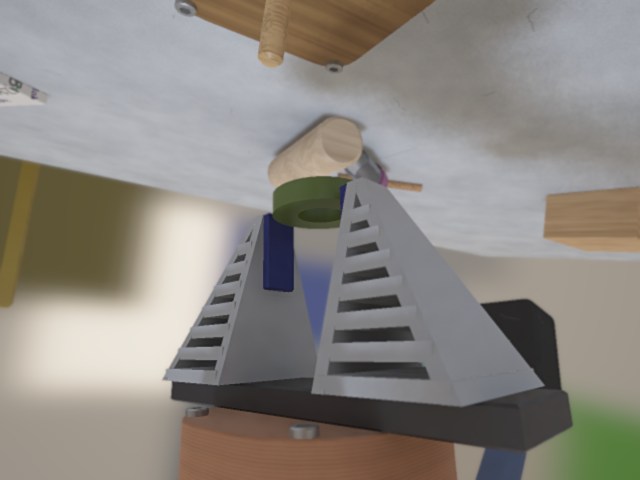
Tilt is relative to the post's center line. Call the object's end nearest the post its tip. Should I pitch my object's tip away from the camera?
No.
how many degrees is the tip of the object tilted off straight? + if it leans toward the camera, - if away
-10°
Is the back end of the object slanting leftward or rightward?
It slants rightward.
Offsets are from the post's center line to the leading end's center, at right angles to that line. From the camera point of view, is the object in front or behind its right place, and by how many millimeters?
Behind, 11.9 mm
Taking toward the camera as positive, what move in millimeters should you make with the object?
11.9 mm
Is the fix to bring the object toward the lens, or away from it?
Toward the lens, 11.9 mm.
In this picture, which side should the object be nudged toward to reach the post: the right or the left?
It should be nudged toward the left.
